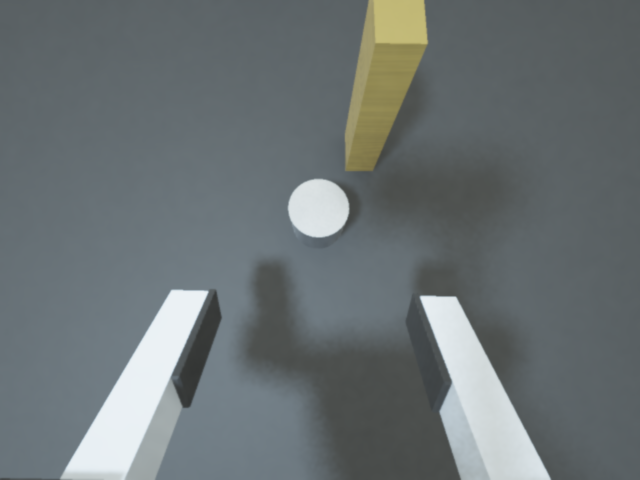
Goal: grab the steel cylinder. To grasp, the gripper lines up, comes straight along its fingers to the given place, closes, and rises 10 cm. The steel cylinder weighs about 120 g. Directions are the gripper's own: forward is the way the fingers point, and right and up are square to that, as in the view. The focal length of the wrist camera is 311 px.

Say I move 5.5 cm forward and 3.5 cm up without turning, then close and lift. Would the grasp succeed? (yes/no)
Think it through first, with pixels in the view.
Open fingertips: (243, 147) and (392, 152)
Their height above the table: 4.0 cm
Way in: clear.
Between the pads: nothing. They close 1.1 cm to the side of it.
Answer: no
